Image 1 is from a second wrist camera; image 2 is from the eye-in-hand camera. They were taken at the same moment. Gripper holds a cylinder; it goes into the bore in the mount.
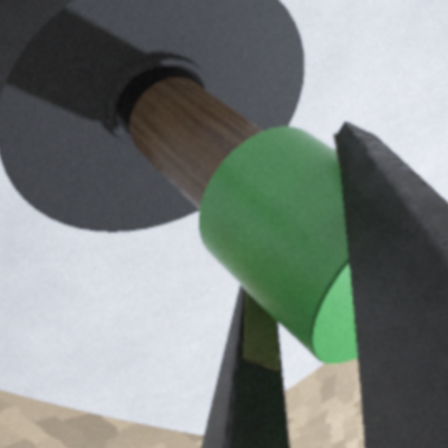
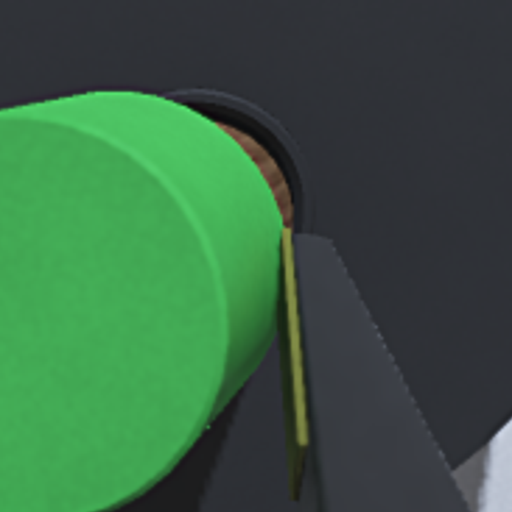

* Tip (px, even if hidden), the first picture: (167, 117)
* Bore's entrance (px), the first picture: (160, 105)
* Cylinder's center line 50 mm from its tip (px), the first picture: (298, 225)
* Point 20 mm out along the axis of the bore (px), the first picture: (189, 157)
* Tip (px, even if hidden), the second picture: (196, 216)
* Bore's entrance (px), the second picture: (195, 209)
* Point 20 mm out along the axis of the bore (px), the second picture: (204, 246)
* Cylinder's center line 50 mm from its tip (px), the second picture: (88, 279)
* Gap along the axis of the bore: 5 mm
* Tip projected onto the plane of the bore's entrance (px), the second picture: (194, 208)
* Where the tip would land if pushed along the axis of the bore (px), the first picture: (160, 105)

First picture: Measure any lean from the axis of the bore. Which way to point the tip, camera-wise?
Toward the camera.

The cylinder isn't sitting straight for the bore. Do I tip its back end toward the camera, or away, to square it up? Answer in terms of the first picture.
Away

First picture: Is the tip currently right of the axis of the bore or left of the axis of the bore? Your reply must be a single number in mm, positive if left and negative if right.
0

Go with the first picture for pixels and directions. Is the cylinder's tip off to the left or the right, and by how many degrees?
The left, 13°
